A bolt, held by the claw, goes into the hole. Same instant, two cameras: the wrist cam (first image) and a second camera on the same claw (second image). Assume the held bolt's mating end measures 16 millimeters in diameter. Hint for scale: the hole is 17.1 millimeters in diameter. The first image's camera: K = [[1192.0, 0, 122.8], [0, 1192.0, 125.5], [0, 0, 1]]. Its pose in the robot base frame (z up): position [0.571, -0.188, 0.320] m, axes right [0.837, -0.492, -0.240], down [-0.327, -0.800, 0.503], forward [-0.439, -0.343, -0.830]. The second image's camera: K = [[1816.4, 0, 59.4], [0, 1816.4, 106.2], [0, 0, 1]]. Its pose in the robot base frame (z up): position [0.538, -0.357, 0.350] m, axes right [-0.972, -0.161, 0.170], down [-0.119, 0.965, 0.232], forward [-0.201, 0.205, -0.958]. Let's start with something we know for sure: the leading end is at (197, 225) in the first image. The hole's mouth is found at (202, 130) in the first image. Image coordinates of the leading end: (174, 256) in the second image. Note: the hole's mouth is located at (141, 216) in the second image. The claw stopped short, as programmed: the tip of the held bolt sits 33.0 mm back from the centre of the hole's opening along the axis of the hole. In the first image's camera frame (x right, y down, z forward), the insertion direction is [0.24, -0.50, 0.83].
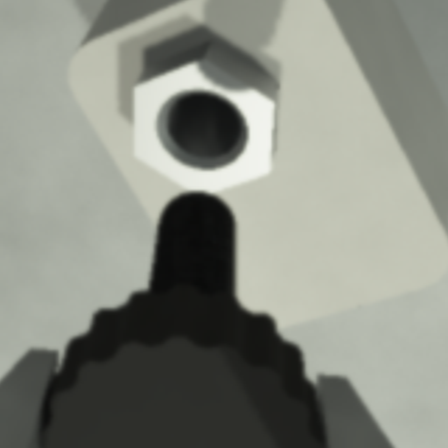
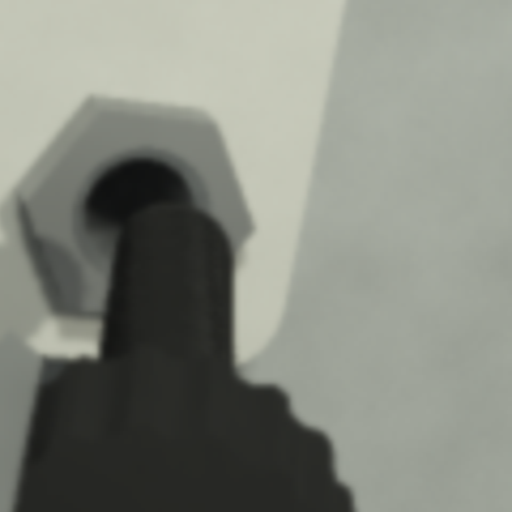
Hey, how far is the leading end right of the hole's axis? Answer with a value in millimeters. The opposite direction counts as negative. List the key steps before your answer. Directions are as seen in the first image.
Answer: Leading end at (197, 225), hole at (202, 130)
Gap along the axis ≈ 33.0 mm
Pushed straight in, it lands at (225, 140)
Its miss has a component of 25.3 px right
Scale that way ≈ 4.52 px/mm
Offset = 25.3 / 4.52 = 5.6 mm
So: 5.6
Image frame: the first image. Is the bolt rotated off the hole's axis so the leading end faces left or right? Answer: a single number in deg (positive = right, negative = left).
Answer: -5
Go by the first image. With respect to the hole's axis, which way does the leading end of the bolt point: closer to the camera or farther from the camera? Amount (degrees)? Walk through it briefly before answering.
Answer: If it were straight, the bolt would be seen about 37° from end-on
It's seen about 23° from end-on
Its back end leans 37 - 23 = 14° closer to the camera, so its leading end points farther from the camera
So: farther, 14°
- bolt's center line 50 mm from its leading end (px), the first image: (187, 348)
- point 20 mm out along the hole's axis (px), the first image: (184, 179)
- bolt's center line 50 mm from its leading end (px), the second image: (159, 442)
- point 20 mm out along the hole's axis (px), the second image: (172, 258)
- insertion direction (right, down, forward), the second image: [-0.17, -0.23, 0.96]
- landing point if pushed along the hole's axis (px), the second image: (122, 186)
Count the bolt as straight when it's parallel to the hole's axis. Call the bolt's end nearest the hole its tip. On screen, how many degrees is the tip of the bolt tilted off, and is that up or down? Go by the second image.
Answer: 5°, up
